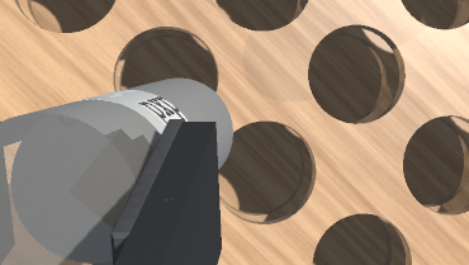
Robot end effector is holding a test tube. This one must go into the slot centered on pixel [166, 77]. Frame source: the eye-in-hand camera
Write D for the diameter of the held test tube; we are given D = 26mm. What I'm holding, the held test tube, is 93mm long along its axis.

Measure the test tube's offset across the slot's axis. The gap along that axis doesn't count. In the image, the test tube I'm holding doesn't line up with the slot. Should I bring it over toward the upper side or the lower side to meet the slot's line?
upper
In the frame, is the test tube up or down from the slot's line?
It's down from the line in the frame.
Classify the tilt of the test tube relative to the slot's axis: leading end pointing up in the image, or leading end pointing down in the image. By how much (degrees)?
up, 5.7 degrees
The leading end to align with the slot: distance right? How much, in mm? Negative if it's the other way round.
-4
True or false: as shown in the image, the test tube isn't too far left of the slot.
True
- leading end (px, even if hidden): (179, 132)
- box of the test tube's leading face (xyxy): [129, 83, 228, 181]
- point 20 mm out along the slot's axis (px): (164, 73)
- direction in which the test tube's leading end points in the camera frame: [0.00, 0.02, 1.00]
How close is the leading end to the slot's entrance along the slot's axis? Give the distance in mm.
Unclear when looking along the axis: about 14 to 38 mm. A side view would settle it.
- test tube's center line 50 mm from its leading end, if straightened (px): (177, 135)
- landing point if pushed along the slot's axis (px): (179, 131)
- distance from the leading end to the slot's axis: 14 mm
